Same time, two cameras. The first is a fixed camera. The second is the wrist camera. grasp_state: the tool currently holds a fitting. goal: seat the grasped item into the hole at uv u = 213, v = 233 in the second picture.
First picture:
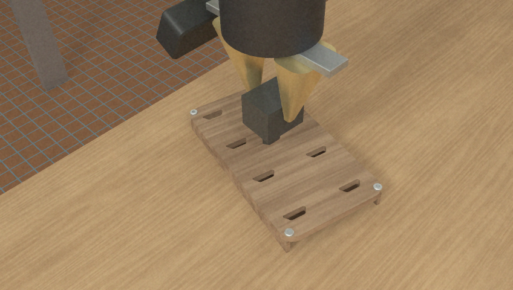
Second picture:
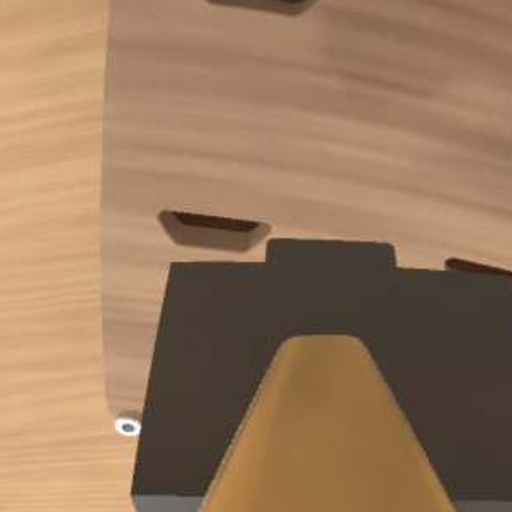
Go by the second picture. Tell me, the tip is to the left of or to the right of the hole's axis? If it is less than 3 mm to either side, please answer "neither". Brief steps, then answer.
Tip at (329, 253), hole at (213, 233)
Gap along the axis ≈ 19.3 mm
Pushed straight in, it lands at (326, 179)
Its miss has a component of 108.8 px to the right
Scale that way ≈ 6.08 px/mm
Offset = 108.8 / 6.08 = 17.9 mm
Answer: right

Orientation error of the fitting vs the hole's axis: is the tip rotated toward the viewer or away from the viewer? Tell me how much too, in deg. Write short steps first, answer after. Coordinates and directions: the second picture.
If it were straight, the fitting would be seen about 39° from end-on
It's seen about 40° from end-on
Its back end leans 40 - 39 = 1° away from the viewer, so its tip points toward the viewer
Answer: 1° toward

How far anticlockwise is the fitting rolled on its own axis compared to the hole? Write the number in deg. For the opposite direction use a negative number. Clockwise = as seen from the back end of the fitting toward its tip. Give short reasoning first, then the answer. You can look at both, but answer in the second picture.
Across its tip, its midline runs from (271, 251) to (386, 255)
Matched to the hole, that would run from (272, 244) to (384, 262)
So it's rolled about 9° anticlockwise
Answer: 9

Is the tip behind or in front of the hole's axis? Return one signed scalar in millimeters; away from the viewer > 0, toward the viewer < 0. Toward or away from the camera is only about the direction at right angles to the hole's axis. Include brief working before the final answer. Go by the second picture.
The second picture: tip at (329, 253), hole at (213, 233)
The first picture: tip at (272, 140), hole at (264, 176)
Let g be the gap along the axis, d the offset away from the second picture's camera, and s the offset to the right in the second picture
s ≈ 17.9 mm
In the second picture it looks 0.2 mm out along the axis: 0.61 g + 0.79 d - 0.1 s = 0.2
In the first picture it looks 28.2 mm out along the axis: 0.68 g - 0.59 d + 0.44 s = 28.2
Solving: g = 19.2 mm, d = -12.3 mm
Answer: -12.3
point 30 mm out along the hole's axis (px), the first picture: (264, 149)
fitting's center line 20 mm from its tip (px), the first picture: (272, 121)
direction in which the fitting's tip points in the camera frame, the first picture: [0.02, 0.71, 0.71]
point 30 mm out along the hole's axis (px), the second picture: (194, 361)
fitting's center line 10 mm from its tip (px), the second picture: (331, 302)
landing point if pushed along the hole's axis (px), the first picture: (272, 157)
